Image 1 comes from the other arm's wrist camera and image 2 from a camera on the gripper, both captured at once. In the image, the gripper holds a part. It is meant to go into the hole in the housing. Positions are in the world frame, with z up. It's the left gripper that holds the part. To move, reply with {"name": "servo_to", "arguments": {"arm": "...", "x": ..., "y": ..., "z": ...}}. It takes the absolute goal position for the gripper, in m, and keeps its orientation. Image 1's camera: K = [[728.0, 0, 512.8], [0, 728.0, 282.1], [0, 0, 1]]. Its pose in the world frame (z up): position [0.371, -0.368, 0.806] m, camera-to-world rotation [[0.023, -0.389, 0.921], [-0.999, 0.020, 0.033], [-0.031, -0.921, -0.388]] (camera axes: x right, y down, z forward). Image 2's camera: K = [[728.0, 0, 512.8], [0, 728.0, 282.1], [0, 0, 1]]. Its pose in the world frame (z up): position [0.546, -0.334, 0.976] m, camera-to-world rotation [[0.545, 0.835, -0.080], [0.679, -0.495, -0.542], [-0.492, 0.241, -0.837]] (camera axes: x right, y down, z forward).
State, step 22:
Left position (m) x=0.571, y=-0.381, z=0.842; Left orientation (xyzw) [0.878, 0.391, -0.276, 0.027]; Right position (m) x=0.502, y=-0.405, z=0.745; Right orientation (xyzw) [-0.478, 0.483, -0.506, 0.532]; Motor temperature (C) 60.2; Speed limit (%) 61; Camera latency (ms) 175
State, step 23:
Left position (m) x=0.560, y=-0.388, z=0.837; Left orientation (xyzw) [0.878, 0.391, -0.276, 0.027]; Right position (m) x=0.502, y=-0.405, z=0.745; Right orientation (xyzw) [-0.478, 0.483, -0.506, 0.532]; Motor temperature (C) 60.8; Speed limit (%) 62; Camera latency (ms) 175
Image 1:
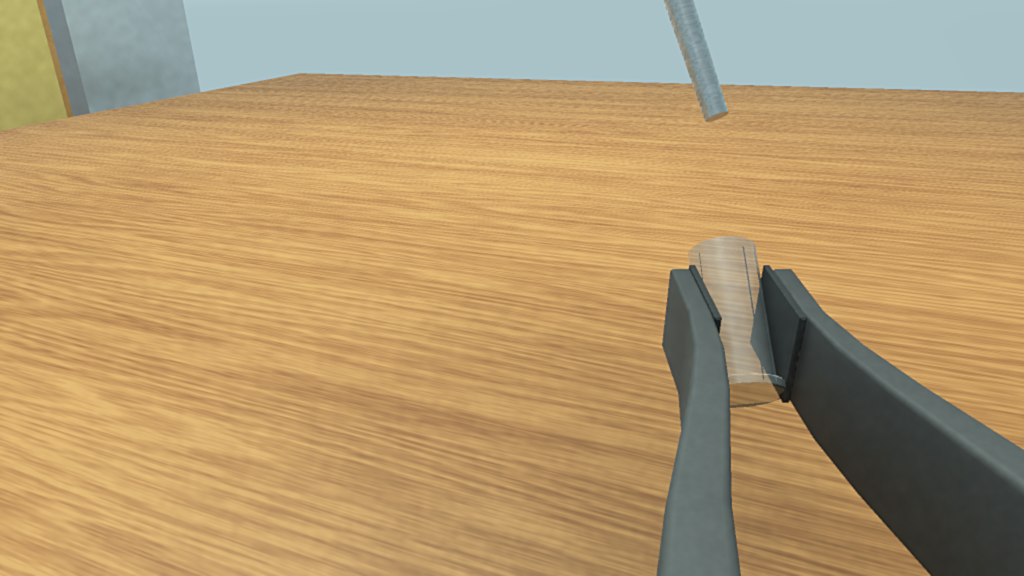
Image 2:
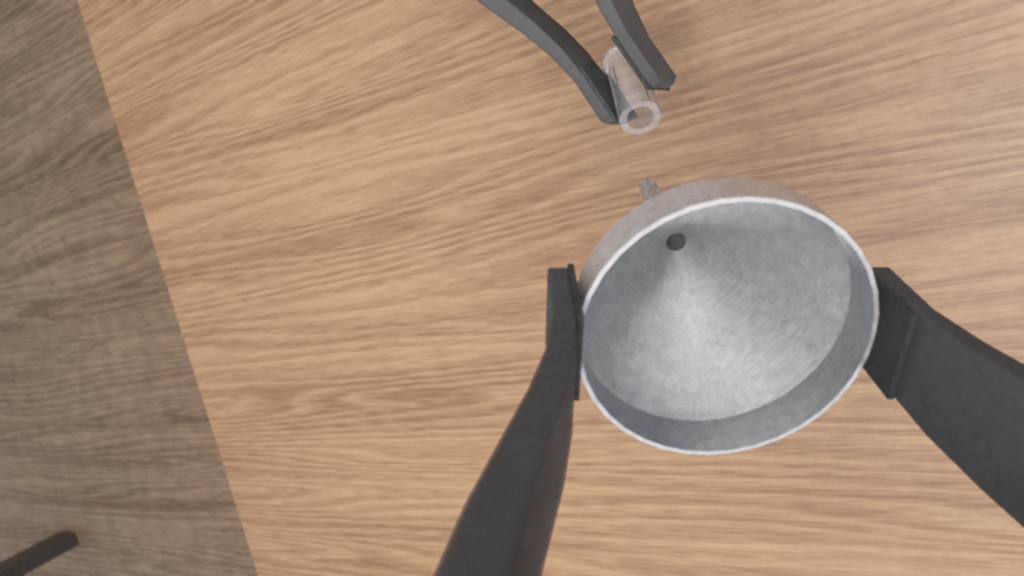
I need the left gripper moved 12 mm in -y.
{"name": "servo_to", "arguments": {"arm": "left", "x": 0.560, "y": -0.400, "z": 0.837}}

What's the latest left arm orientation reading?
[0.878, 0.391, -0.276, 0.027]

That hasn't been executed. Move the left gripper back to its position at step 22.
{"name": "servo_to", "arguments": {"arm": "left", "x": 0.571, "y": -0.381, "z": 0.842}}
